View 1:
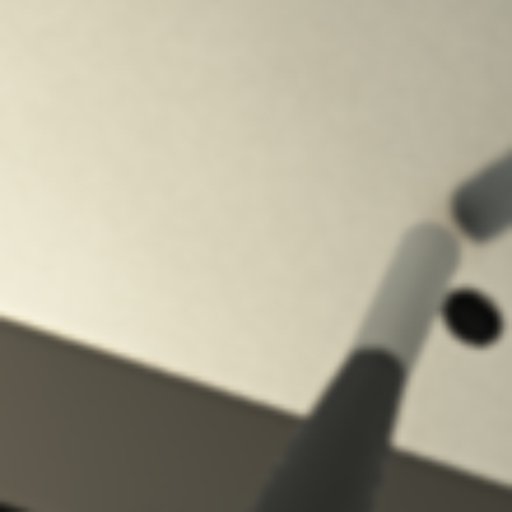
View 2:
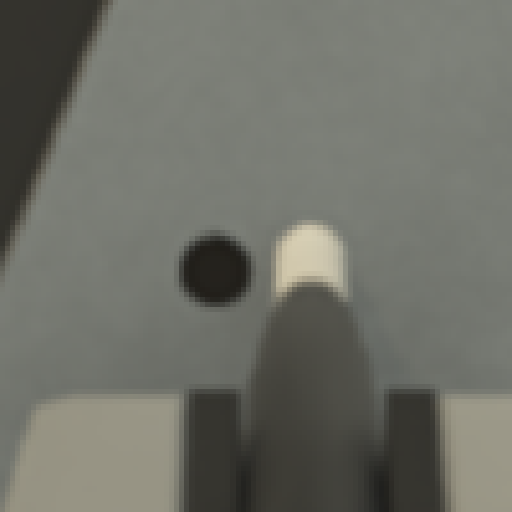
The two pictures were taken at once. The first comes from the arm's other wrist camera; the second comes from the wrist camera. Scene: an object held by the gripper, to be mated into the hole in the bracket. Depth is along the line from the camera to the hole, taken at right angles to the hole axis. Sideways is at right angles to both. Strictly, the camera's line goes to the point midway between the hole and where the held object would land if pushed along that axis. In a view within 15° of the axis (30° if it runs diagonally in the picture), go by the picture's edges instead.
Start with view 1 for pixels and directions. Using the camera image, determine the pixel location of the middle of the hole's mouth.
[472, 317]

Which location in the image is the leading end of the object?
[430, 249]

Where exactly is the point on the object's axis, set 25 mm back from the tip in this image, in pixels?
[334, 464]

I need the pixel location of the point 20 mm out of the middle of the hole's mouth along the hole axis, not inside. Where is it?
[321, 491]

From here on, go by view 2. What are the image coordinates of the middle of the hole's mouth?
[215, 270]

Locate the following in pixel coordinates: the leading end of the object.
[310, 258]

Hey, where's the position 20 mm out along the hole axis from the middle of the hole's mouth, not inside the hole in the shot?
[211, 253]

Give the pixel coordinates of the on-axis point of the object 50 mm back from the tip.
[312, 476]

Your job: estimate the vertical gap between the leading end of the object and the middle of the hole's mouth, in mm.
1 mm

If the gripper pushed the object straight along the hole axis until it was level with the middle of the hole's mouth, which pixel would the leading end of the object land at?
[310, 260]

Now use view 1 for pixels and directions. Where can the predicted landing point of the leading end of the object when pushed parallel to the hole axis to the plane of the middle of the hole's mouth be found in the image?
[440, 238]

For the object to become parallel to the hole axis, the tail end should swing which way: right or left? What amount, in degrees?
Left, 9.0 degrees

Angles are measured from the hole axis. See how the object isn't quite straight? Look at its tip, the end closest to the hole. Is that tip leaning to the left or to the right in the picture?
Left

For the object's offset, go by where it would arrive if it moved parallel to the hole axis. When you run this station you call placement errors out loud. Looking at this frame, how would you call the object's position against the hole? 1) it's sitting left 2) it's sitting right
1

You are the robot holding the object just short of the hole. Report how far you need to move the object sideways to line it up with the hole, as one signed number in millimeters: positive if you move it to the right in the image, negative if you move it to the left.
+4 mm

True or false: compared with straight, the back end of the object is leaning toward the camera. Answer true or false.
true

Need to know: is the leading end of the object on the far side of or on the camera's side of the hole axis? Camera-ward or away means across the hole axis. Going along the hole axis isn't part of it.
Camera's side

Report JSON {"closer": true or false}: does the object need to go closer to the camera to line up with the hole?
{"closer": false}
